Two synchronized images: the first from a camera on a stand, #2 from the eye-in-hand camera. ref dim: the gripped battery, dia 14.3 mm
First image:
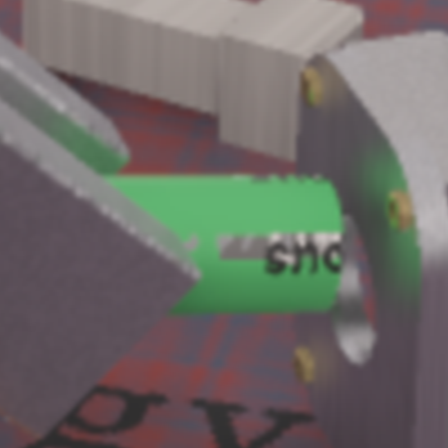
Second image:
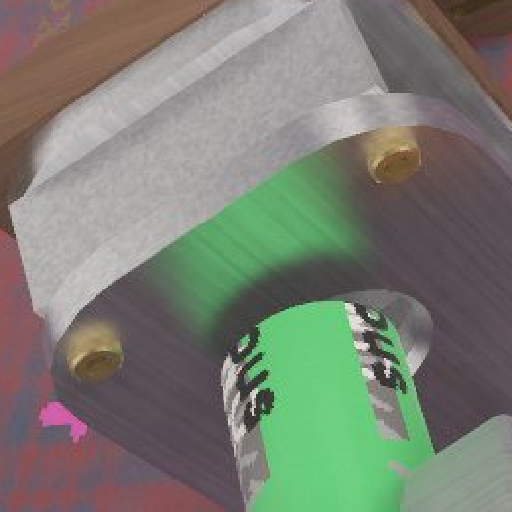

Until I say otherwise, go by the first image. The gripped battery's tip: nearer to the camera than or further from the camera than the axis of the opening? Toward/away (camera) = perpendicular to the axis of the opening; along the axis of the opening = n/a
nearer
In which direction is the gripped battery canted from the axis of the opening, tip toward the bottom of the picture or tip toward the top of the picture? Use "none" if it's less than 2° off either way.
down
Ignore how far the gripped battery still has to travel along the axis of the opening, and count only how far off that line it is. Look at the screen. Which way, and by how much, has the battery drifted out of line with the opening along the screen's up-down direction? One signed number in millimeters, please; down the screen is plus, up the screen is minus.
-5 mm
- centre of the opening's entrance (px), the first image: (347, 285)
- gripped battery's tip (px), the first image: (324, 243)
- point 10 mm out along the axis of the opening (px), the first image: (257, 299)
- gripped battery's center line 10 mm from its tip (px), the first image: (232, 244)
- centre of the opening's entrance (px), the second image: (337, 360)
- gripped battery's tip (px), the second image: (311, 362)
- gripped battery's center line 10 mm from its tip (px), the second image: (336, 462)
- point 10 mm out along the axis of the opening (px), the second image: (376, 459)
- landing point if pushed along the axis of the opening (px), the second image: (301, 336)
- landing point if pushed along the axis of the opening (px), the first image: (348, 239)
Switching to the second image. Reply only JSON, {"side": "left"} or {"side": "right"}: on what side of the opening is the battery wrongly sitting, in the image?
{"side": "left"}
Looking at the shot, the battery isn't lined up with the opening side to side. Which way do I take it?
Right
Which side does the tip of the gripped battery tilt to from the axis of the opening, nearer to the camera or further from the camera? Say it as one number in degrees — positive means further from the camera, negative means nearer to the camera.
6
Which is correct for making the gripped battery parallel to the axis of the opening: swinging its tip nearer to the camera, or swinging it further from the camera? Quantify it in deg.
6° nearer
